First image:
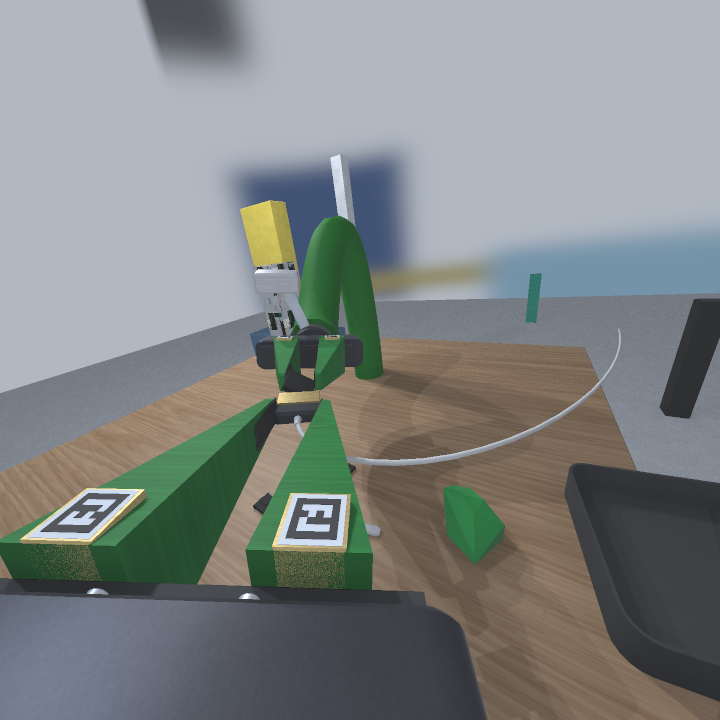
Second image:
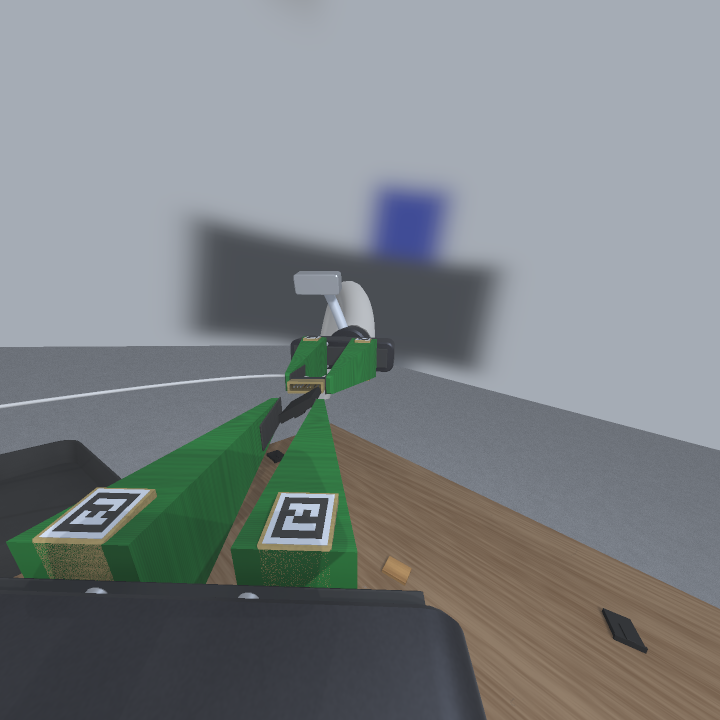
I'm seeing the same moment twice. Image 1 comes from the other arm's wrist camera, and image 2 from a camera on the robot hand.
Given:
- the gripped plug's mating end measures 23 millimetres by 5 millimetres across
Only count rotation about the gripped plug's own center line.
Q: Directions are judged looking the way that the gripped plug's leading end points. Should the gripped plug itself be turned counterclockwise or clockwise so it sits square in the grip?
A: clockwise

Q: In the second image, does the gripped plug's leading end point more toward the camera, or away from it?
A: away

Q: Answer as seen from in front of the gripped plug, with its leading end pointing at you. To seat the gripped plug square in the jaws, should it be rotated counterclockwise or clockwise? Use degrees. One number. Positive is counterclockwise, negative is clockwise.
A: +31
